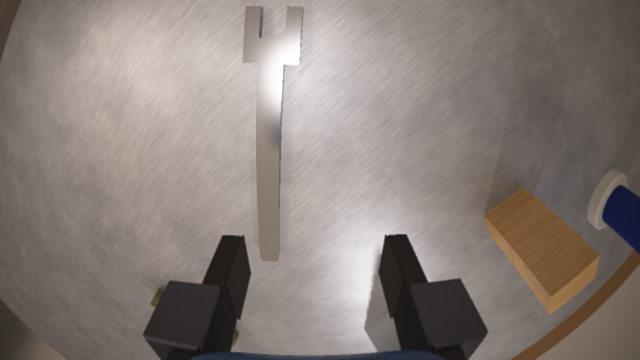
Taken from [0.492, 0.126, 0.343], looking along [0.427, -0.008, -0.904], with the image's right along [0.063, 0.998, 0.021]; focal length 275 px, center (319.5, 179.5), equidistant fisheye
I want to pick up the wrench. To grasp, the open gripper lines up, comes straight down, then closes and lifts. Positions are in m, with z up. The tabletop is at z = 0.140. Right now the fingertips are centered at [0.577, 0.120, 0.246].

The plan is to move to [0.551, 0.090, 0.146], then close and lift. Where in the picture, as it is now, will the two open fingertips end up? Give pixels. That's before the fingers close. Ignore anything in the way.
[231, 143] and [313, 141]

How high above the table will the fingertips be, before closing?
0.006 m

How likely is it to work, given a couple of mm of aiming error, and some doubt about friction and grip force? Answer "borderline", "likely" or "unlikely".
likely

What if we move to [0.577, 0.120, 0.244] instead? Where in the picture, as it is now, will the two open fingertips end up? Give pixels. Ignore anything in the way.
[248, 253] and [380, 252]

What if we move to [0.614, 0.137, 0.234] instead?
[294, 288] and [400, 284]

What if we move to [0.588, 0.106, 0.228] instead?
[234, 250] and [348, 251]

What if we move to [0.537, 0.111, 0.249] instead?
[207, 184] and [366, 183]

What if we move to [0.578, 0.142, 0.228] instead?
[295, 233] and [412, 230]

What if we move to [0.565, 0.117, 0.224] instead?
[247, 211] and [368, 210]

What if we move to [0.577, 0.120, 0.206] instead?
[260, 211] and [367, 211]

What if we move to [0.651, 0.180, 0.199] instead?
[359, 283] and [435, 277]
